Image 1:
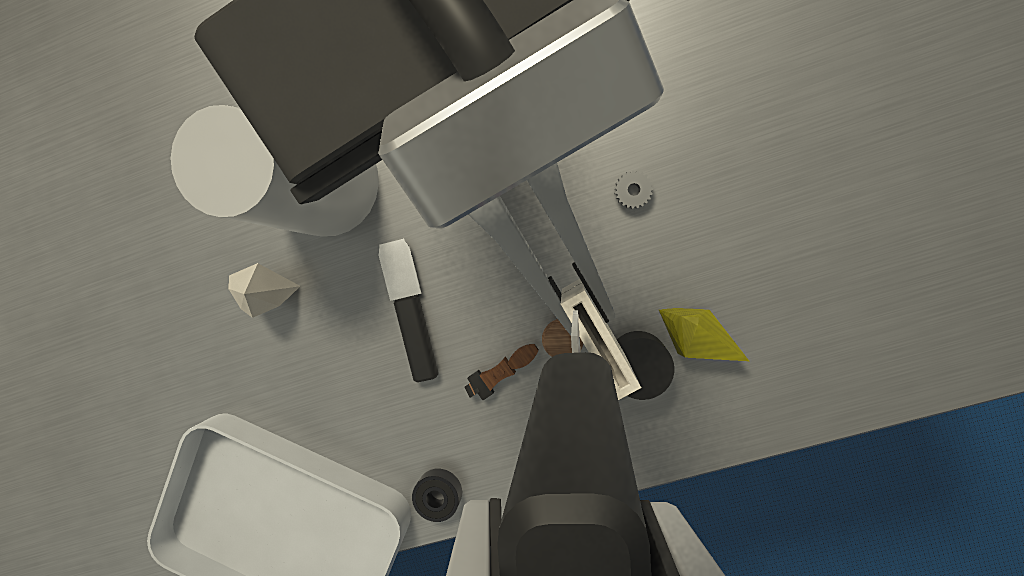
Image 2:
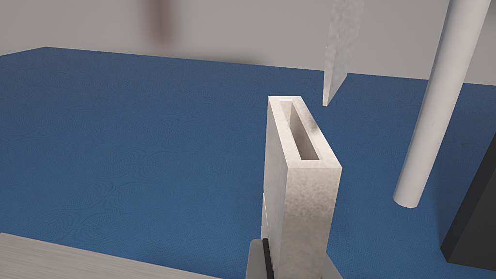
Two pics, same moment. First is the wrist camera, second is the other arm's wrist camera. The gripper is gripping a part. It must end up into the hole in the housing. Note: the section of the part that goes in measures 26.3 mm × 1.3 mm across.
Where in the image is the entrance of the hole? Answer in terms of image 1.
(600, 345)
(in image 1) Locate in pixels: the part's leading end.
(578, 352)
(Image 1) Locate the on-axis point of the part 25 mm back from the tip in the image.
(578, 374)
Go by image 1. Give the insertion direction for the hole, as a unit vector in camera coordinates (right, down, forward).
[0.10, -0.08, 0.99]
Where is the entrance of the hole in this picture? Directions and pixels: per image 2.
(295, 122)
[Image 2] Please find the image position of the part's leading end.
(336, 88)
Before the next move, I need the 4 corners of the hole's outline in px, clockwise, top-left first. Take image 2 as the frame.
(279, 99), (291, 99), (320, 158), (302, 158)
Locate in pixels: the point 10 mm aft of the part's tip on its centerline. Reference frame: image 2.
(347, 29)
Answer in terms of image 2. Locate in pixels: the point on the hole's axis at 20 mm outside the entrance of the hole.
(306, 13)
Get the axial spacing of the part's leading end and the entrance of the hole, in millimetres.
8
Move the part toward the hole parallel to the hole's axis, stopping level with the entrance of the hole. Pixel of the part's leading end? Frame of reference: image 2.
(329, 128)
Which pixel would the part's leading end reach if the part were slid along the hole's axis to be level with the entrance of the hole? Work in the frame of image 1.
(578, 347)
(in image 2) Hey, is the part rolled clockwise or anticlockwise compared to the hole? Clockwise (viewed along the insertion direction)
Clockwise
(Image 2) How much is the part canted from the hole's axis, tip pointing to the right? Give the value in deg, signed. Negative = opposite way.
-1
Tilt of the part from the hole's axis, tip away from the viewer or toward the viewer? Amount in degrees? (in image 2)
0 deg
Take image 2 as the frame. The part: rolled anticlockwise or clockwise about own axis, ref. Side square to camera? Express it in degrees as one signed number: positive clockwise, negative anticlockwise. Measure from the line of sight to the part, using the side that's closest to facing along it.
7
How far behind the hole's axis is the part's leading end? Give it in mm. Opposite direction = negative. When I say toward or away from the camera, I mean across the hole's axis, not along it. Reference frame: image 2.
-1
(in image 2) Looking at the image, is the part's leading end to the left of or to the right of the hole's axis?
Right
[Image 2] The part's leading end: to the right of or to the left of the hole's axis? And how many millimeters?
7 mm right
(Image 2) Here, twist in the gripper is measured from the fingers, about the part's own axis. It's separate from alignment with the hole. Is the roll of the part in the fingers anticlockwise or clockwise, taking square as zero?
Anticlockwise
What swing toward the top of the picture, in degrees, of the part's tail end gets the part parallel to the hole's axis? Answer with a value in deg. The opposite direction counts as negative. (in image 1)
1
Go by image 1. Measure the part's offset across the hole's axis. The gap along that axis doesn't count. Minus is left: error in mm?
-7 mm
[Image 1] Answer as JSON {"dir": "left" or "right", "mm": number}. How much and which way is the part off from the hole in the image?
{"dir": "left", "mm": 7}
